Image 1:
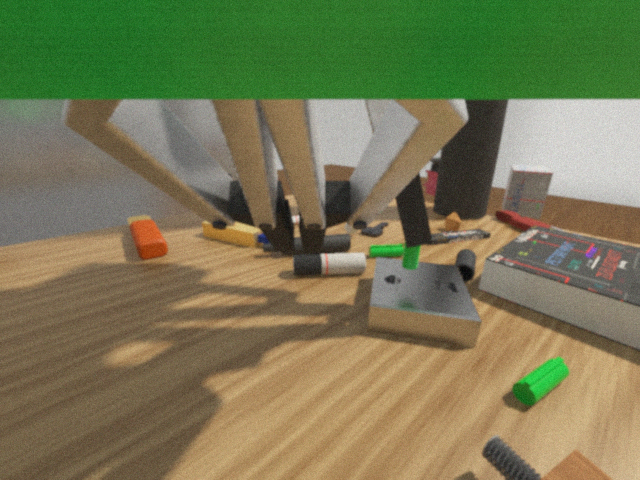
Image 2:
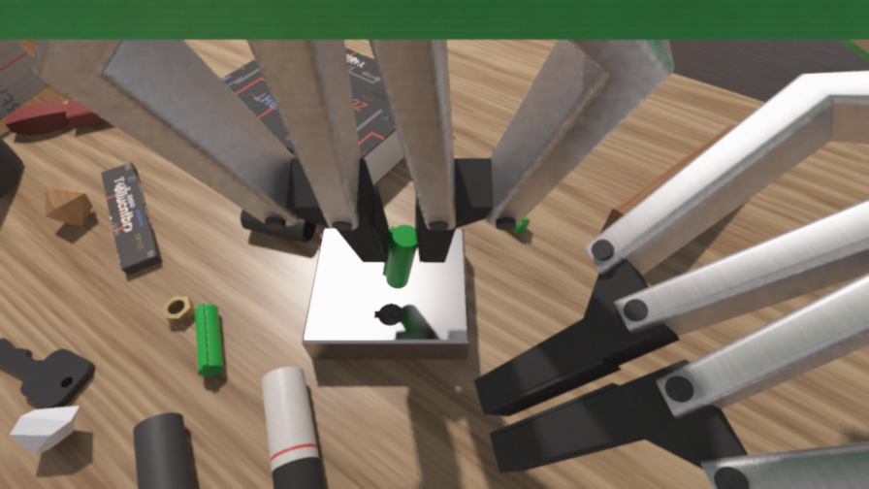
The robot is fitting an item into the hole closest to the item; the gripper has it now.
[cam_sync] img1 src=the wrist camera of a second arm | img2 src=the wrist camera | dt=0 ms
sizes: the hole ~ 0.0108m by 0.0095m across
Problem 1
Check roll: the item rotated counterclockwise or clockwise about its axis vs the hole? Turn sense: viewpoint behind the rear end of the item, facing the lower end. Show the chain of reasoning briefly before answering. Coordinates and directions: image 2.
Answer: Across its lower end, its midline runs from [384, 273] to [409, 284]
Matched to the hole, that would run from [383, 277] to [410, 280]
So it's rolled about 21° clockwise
Answer: Clockwise
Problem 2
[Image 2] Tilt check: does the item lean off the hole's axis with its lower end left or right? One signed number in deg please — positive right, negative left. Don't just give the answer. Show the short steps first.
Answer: Lower end at [397, 279]
20 mm back along its center line: [403, 246]
If it were straight, that would be at [392, 245]
The difference has a component of 10.7 px right
At about 3.18 px/mm, that's 10.7 / 3.18 = 3.4 mm
Its rear end leans asin(3.4 / 20) = 10° that way, so its lower end points left
Answer: -10
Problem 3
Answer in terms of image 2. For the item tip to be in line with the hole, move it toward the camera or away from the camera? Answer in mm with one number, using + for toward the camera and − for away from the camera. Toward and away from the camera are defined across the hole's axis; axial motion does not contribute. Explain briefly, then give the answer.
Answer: Image 2: lower end at [397, 279], hole at [390, 314]
Image 1: lower end at [409, 265], hole at [392, 280]
Let g be the gap along the axis, d the offset away from image 2's camera, and s the offset to the right in image 2
s ≈ 4.3 mm
In image 2 it looks 11.7 mm out along the axis: 0.46 g + 0.89 d - 0.03 s = 11.7
In image 1 it looks 9.1 mm out along the axis: 0.88 g + 0.11 d - 0.45 s = 9.1
Solving: g = 11.6 mm, d = 7.3 mm
Answer: 7.3
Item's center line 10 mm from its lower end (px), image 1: [411, 249]
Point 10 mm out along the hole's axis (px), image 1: [394, 264]
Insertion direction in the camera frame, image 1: [-0.01, 0.93, 0.36]
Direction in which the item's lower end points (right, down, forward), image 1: [0.04, 0.86, 0.51]
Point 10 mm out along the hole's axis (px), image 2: [388, 301]
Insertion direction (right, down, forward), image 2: [0.00, 0.59, 0.81]
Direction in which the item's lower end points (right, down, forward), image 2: [-0.17, 0.57, 0.80]
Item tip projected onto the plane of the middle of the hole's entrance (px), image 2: [399, 295]
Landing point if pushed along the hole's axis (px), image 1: [407, 284]
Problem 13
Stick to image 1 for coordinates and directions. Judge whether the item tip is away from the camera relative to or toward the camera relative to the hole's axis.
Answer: Toward
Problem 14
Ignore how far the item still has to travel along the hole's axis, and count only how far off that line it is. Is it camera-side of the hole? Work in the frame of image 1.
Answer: Yes.
